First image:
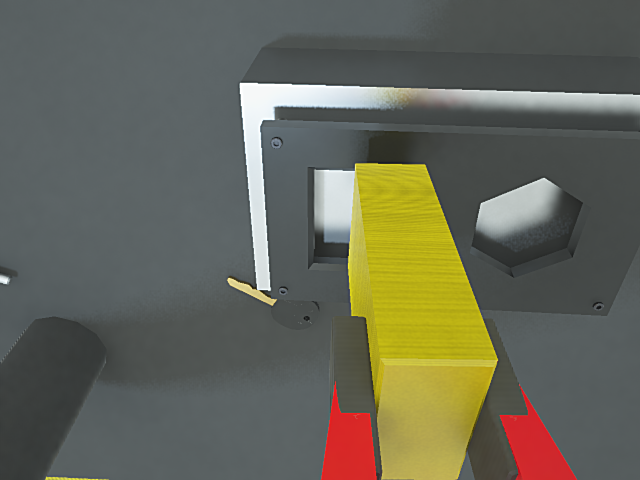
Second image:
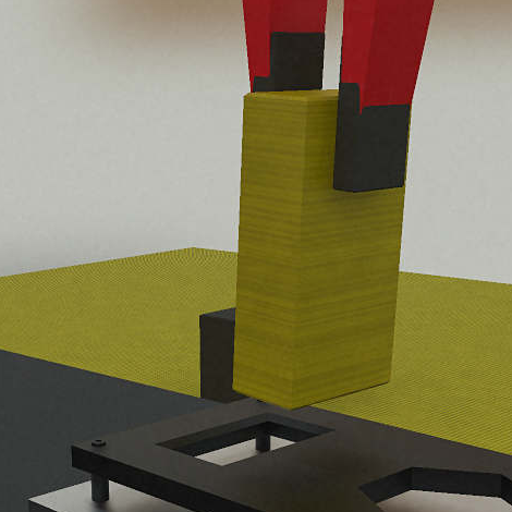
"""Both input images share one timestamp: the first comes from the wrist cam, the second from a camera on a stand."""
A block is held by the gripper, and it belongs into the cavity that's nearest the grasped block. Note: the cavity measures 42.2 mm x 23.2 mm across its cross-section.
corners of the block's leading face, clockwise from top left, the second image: (237, 392), (331, 367), (385, 384), (290, 411)
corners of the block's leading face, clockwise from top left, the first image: (357, 164), (421, 165), (406, 263), (350, 262)
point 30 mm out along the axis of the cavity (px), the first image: (341, 273)
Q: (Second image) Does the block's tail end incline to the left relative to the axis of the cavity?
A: no
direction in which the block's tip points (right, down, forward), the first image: [0.00, -0.58, 0.81]
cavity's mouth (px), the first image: (343, 223)
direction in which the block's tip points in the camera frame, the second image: [-0.02, 0.96, 0.29]
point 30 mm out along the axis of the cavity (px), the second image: (246, 333)
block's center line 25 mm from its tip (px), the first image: (392, 263)
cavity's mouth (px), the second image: (246, 436)
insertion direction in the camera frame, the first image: [0.07, -0.57, 0.82]
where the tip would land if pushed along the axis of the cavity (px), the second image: (311, 437)
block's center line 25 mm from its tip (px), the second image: (317, 301)
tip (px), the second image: (312, 388)
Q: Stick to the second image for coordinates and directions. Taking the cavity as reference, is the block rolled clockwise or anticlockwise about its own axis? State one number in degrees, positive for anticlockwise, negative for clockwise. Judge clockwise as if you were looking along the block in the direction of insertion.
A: -1
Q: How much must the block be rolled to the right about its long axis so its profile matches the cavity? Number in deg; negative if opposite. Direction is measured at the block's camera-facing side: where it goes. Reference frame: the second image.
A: 1
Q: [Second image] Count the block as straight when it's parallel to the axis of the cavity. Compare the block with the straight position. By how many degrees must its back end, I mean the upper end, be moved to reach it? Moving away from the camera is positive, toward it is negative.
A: +3°
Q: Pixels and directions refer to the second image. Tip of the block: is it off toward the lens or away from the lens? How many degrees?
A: Away from the lens, 3°
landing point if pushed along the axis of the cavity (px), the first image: (382, 195)
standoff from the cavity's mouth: 14.4 mm
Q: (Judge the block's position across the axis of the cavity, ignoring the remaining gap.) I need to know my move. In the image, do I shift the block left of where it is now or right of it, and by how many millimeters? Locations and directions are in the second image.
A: Left of it, 18.4 mm
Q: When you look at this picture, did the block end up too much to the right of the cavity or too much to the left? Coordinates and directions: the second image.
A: right
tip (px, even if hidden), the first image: (383, 217)
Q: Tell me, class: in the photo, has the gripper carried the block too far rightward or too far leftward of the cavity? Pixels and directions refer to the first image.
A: It has carried it too far rightward.
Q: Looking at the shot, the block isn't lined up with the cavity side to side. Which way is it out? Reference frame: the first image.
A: Right
